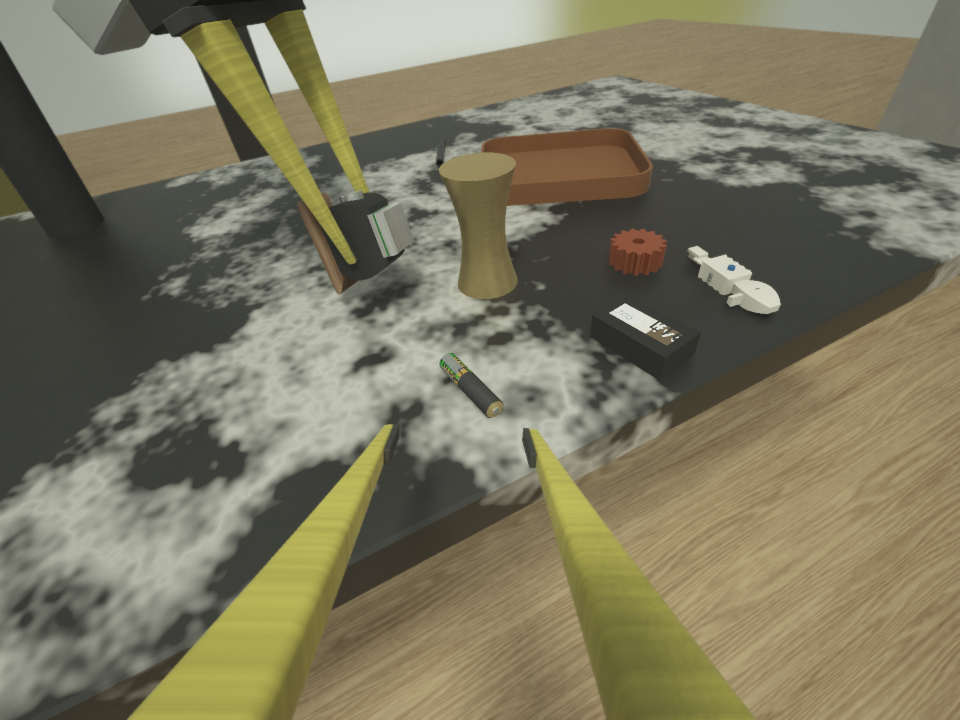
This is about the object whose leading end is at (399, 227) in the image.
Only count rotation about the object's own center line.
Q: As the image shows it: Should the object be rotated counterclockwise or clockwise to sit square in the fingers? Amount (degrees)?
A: Counterclockwise, 9 deg
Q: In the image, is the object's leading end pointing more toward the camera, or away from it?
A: Toward
